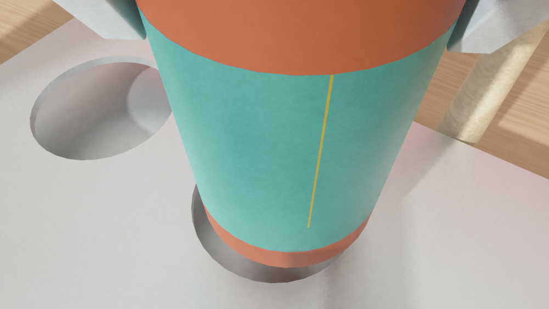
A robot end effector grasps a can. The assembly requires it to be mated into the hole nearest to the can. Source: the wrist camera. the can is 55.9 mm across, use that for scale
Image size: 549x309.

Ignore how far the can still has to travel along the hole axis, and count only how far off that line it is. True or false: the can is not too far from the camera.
True
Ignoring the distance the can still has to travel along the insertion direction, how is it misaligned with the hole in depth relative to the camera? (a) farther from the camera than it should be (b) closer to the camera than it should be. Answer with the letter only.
b
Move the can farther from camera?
Yes
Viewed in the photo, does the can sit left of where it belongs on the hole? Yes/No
No
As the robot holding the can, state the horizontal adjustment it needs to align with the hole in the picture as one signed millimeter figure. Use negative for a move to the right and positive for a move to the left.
+4.4 mm
